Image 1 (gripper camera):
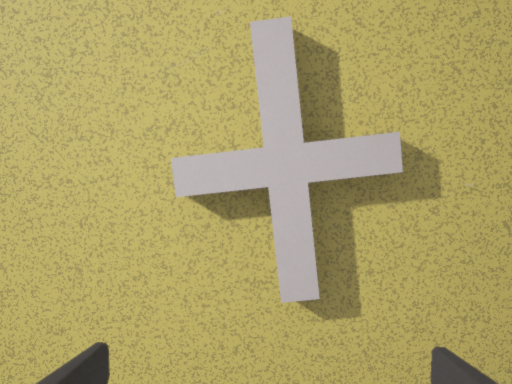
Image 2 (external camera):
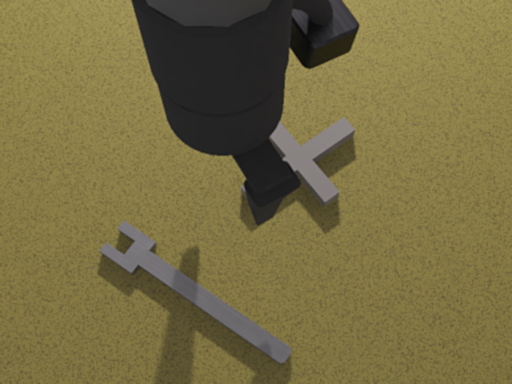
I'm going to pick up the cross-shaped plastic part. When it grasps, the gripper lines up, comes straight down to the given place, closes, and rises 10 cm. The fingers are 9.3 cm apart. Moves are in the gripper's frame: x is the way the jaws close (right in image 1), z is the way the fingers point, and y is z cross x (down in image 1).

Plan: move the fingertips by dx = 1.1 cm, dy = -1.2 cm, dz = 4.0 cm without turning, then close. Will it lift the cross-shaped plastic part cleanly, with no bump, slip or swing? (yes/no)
yes

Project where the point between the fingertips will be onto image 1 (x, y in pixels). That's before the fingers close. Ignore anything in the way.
[297, 277]
